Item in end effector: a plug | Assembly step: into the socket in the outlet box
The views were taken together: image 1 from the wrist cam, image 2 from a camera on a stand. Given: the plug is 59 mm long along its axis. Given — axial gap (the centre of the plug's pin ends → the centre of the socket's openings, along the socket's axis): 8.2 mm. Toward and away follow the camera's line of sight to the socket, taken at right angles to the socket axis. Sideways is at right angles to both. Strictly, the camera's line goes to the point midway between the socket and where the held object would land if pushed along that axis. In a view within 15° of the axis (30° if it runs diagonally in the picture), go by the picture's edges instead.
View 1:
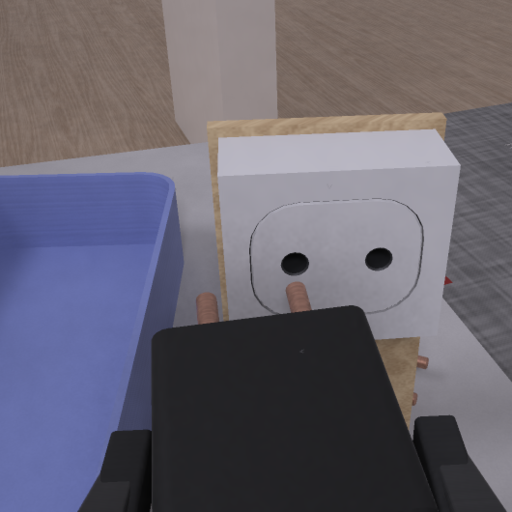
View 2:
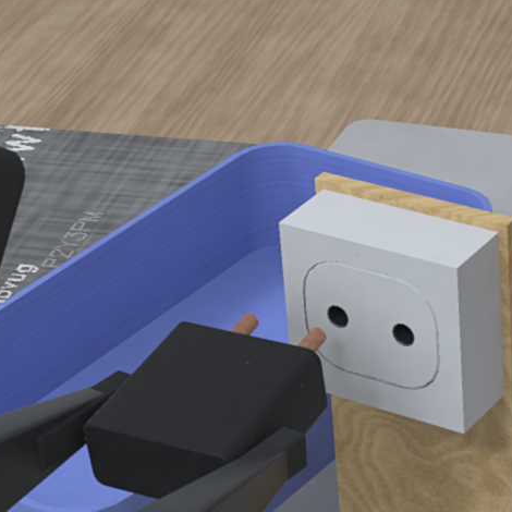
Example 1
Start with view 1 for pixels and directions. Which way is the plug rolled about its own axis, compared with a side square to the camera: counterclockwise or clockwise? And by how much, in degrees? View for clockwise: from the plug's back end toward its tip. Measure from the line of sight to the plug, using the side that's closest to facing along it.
Clockwise, 5.2°

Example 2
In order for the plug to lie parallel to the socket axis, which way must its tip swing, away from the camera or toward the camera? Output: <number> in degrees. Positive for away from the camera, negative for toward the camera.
6.0

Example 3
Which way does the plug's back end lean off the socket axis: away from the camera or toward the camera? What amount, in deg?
Away, 6.0°

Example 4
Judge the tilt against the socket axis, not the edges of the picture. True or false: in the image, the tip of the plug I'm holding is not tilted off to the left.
False

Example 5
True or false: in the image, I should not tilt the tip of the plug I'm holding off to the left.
True

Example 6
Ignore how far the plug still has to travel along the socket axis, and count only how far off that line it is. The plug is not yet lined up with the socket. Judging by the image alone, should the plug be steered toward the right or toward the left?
Toward the right

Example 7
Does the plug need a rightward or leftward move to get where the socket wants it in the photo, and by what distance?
Rightward, 20 mm

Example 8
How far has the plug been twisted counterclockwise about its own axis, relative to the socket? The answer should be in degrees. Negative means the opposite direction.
0.3
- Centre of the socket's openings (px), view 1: [337, 261]
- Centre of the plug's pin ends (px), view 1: [251, 293]
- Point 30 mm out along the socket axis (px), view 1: [360, 351]
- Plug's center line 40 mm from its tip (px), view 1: [280, 453]
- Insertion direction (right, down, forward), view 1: [-0.11, -0.53, 0.84]
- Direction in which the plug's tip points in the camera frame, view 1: [-0.19, -0.61, 0.77]
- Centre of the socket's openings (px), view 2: [370, 325]
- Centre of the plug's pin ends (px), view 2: [285, 326]
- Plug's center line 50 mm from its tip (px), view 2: [181, 447]
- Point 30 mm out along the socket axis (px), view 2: [301, 384]
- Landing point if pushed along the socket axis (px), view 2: [304, 311]
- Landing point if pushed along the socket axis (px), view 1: [249, 271]
